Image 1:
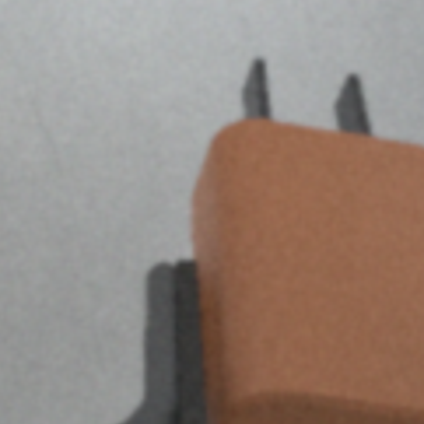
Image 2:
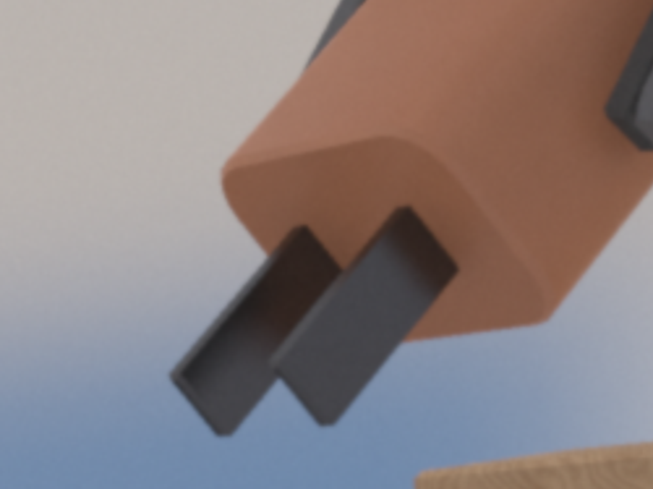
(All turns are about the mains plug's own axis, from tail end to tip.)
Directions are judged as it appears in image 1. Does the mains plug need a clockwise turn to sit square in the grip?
No
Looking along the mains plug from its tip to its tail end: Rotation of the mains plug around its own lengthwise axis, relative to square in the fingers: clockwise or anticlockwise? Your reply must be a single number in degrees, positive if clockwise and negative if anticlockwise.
-10
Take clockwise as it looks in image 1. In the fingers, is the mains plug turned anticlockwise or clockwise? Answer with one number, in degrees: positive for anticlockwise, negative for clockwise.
-10
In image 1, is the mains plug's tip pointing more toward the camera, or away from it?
Away
